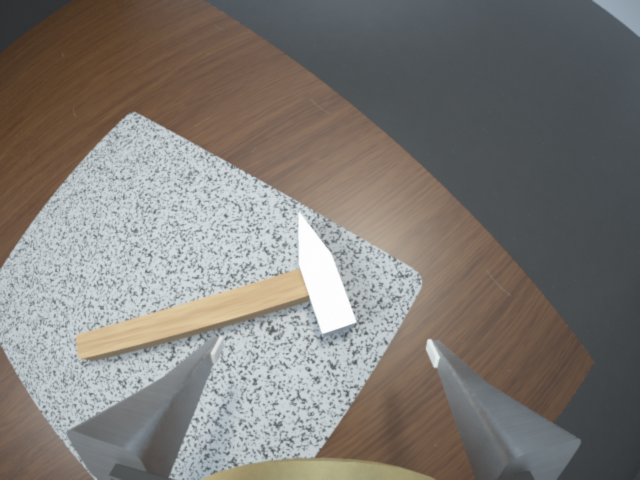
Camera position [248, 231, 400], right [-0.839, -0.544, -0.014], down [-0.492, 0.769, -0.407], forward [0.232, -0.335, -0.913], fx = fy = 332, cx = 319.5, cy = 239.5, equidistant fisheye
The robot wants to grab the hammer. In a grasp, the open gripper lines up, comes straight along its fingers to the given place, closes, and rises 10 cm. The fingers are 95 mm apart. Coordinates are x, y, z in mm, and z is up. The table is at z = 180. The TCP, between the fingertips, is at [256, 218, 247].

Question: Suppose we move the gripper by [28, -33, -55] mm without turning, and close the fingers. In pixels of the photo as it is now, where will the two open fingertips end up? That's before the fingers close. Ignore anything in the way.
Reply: [244, 286] and [389, 289]

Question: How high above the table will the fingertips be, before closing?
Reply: 12 mm

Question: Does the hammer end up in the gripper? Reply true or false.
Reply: false

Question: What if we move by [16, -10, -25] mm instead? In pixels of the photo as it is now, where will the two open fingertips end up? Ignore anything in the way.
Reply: [225, 316] and [397, 319]

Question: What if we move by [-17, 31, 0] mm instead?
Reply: [216, 415] and [424, 419]
